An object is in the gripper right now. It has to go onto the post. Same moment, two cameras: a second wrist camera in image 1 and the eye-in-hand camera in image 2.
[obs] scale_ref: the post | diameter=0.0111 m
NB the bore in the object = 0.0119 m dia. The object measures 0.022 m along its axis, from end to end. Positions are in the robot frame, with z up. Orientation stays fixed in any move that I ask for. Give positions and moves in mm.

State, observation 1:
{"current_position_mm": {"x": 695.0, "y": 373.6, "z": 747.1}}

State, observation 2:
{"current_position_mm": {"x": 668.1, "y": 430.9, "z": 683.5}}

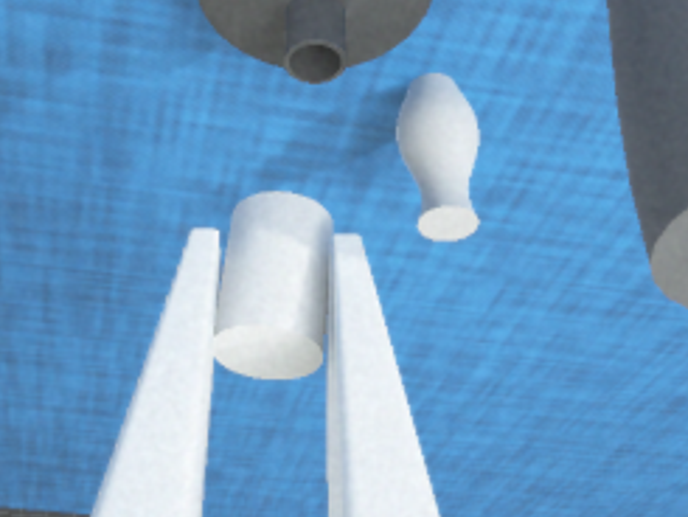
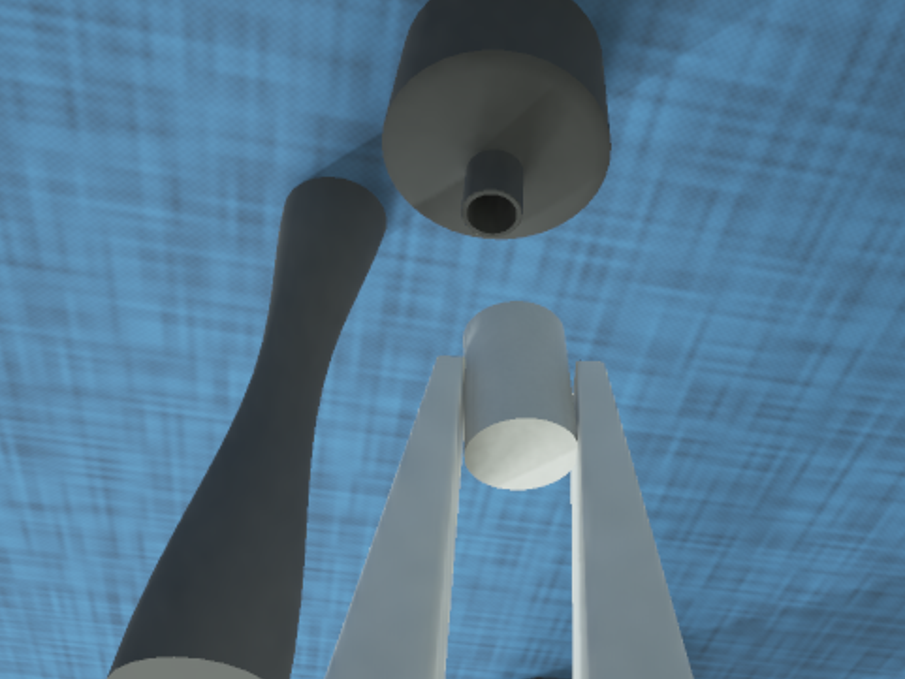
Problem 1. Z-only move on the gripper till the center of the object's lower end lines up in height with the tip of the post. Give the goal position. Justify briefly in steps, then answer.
Now at {"x": 668.1, "y": 430.9, "z": 683.5}
Move by {"x": 0.0, "y": 0.0, "z": -31.8}
x: 668.1 + 0.0 = 668.1
y: 430.9 + 0.0 = 430.9
z: 683.5 - 31.8 = 651.7
Answer: {"x": 668.1, "y": 430.9, "z": 651.7}
